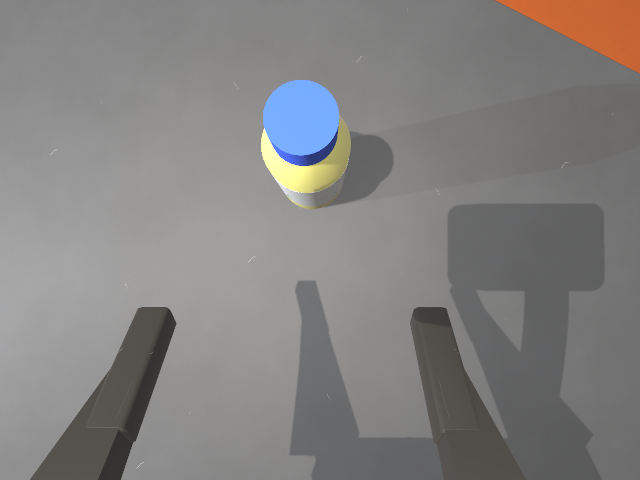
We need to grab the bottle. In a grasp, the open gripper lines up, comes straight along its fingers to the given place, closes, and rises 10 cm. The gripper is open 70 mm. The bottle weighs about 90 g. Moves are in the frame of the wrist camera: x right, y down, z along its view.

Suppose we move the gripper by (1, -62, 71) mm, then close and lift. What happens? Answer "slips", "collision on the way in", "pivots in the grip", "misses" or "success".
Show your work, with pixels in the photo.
Open fingertips: (233, 160) and (376, 159)
Their height above the table: 66 mm
Way in: clear.
The fingers overlap it by 22 mm from their tips.
Width at the pads: 40 mm
Once gripped, the pads press on it about 5° from head-on.
Weight: about 90 g
Center of mass: (308, 159)
The pads can hold that.
Answer: success

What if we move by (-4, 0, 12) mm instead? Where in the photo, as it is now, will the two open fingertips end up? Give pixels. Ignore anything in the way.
(177, 307) and (390, 307)

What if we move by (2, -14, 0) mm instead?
(179, 269) and (417, 268)

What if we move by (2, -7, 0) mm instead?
(180, 293) and (418, 293)

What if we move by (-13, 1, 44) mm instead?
(186, 296) and (354, 296)

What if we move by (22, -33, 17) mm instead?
(256, 208) and (462, 207)

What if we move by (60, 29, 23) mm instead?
(367, 384) and (565, 385)

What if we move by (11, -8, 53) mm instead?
(247, 272) and (406, 272)
